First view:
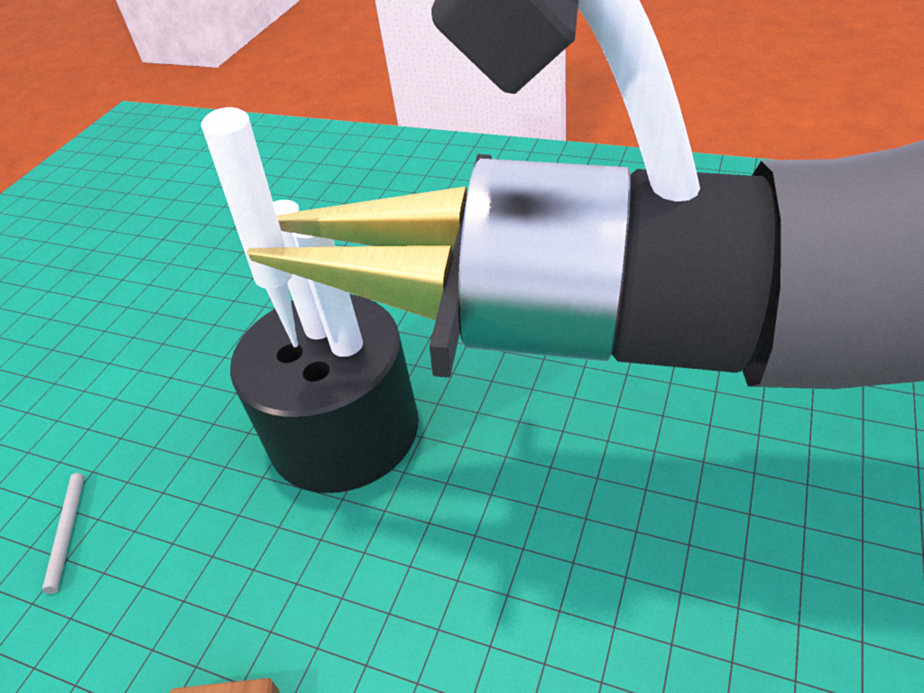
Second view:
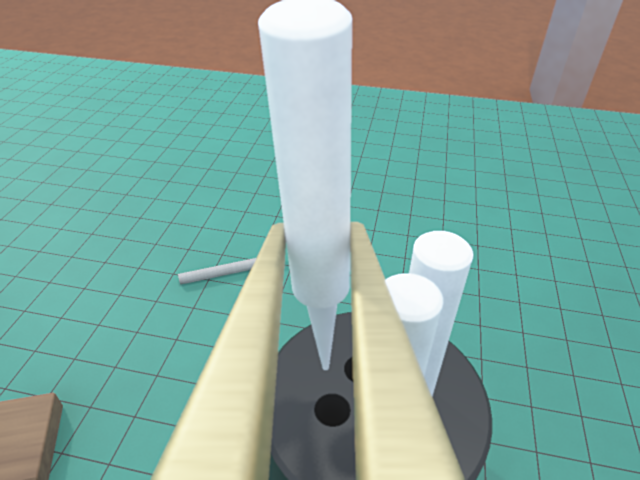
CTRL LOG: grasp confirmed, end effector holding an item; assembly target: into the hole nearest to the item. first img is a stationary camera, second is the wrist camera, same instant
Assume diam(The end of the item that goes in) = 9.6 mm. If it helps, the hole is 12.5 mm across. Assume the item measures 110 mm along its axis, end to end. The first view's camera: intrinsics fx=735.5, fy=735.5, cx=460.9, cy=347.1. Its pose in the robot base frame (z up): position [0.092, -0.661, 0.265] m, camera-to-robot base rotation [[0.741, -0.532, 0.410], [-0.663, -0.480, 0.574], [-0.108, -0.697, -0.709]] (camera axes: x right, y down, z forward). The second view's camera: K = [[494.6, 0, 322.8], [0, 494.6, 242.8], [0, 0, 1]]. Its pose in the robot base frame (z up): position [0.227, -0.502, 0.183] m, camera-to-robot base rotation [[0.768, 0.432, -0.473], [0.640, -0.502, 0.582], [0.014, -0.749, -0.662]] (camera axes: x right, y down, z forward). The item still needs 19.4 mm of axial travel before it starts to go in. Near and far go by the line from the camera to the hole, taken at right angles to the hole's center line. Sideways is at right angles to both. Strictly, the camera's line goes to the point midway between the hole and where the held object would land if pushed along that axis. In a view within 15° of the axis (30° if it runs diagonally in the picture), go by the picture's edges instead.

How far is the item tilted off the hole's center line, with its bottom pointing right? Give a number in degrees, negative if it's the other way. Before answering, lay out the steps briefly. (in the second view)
Bottom at (325, 367)
50 mm back along its center line: (319, 262)
If it were straight, that would be at (329, 251)
The difference has a component of 8.9 px left
At about 4.01 px/mm, that's 8.9 / 4.01 = 2.2 mm
Its rear end leans asin(2.2 / 50) = 3° that way, so its bottom points right
Answer: 3
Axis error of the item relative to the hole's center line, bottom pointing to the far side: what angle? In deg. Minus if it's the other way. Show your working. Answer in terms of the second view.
If it were straight, the item would be seen about 34° from end-on
It's seen about 30° from end-on
Its rear end leans 34 - 30 = 4° to the near side, so its bottom points to the far side
Answer: 4
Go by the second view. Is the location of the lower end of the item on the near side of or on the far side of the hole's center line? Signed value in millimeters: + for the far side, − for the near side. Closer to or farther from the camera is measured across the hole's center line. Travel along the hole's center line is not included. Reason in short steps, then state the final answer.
The second view: bottom at (325, 367), hole at (332, 409)
The first view: bottom at (295, 345), hole at (316, 371)
Let g be the gap along the axis, d the offset away from the second view's camera, and s the offset to the right in the second view
s ≈ -2.7 mm
In the second view it looks 12.6 mm out along the axis: 0.5 g + 0.87 d + 0.01 s = 12.6
In the first view it looks 13.6 mm out along the axis: 0.72 g + 0.38 d + 0.58 s = 13.6
Solving: g = 19.2 mm, d = 3.5 mm
Answer: 3.5
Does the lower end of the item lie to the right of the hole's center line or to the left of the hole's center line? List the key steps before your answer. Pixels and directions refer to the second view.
Bottom at (325, 367), hole at (332, 409)
Gap along the axis ≈ 19.4 mm
Pushed straight in, it lands at (324, 400)
Its miss has a component of 8.0 px left
Scale that way ≈ 2.92 px/mm
Offset = 8.0 / 2.92 = 2.7 mm
Answer: left
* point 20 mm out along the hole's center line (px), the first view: (304, 340)
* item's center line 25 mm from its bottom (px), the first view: (282, 304)
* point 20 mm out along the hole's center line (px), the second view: (334, 376)
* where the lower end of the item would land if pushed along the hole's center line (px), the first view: (307, 375)
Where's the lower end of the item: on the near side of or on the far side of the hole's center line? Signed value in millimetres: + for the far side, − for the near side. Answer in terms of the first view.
-0.4
